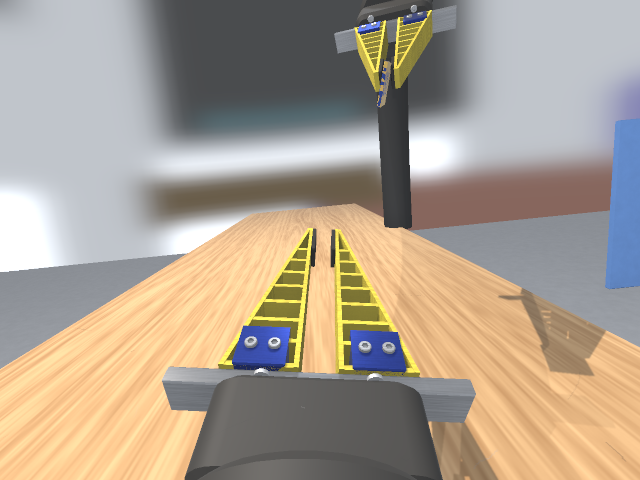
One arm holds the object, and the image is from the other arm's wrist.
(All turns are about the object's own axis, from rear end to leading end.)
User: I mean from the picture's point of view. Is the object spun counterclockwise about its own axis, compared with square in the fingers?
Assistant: No

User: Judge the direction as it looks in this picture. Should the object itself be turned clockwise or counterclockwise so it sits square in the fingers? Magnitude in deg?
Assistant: Counterclockwise, 15°

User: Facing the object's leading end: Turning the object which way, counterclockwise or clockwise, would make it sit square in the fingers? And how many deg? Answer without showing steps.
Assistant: Counterclockwise, 15°

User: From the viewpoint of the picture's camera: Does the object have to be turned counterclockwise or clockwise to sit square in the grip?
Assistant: Counterclockwise
